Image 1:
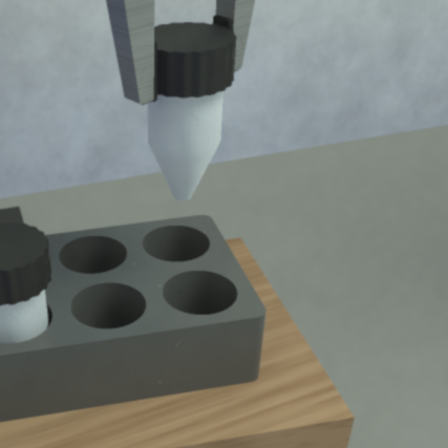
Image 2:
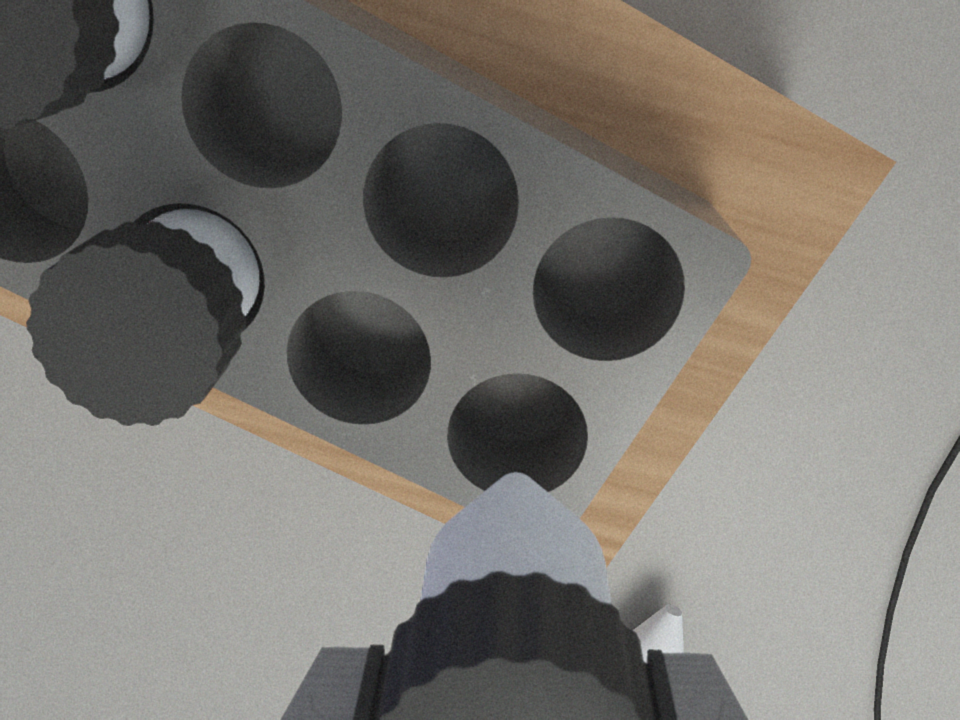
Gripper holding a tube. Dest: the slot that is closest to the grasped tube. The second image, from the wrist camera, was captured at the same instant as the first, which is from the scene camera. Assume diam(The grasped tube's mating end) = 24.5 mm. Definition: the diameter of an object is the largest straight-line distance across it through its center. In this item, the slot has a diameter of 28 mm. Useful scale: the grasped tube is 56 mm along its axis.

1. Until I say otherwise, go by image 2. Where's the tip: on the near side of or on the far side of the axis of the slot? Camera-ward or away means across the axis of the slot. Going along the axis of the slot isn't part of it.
near side

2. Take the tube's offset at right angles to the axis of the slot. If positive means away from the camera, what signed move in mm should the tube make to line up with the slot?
+10.1 mm
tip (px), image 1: (182, 196)
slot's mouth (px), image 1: (199, 291)
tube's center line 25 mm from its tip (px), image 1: (184, 130)
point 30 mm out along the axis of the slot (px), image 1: (202, 223)
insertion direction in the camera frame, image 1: [0.04, 0.81, 0.58]
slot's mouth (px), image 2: (517, 437)
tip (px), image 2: (515, 489)
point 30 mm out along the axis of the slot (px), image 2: (517, 521)
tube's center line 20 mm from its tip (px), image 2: (515, 564)
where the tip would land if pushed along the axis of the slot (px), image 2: (516, 391)
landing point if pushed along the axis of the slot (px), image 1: (180, 280)

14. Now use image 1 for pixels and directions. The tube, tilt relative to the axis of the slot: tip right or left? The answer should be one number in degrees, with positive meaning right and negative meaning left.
0
